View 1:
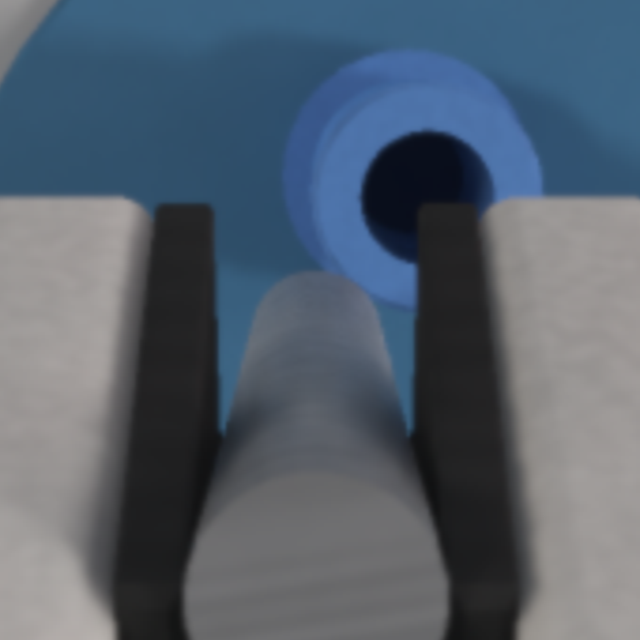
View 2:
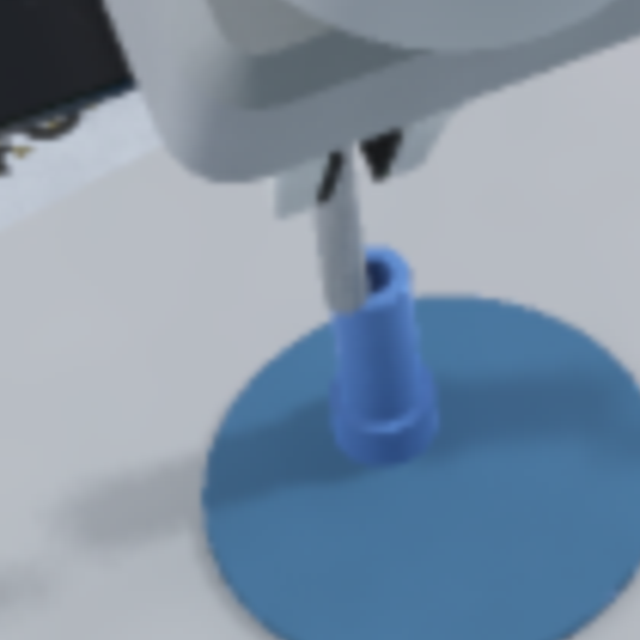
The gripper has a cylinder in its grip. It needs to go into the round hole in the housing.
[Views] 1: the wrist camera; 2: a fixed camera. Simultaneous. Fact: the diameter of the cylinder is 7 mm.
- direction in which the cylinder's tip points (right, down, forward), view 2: [0.03, 0.79, 0.62]
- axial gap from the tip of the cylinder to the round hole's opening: 6.1 mm
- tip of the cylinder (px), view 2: [346, 296]
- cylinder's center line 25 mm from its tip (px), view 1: [316, 402]
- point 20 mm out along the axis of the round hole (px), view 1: [448, 221]
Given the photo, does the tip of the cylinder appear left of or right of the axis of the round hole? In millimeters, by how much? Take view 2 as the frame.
3.8 mm left
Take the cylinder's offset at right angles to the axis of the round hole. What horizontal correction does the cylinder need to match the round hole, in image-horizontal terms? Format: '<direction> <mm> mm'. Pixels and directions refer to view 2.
right 3.8 mm
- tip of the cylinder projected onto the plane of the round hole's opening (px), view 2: [349, 321]
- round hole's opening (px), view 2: [368, 276]
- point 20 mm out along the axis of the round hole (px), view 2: [359, 190]
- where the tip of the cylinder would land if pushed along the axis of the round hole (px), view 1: [316, 322]
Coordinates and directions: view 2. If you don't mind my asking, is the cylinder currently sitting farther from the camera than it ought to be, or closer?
closer
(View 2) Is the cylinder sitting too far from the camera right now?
No
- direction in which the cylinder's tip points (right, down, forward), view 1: [0.00, -0.18, 0.98]
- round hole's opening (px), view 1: [427, 198]
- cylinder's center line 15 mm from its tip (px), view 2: [338, 231]
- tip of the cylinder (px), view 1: [316, 335]
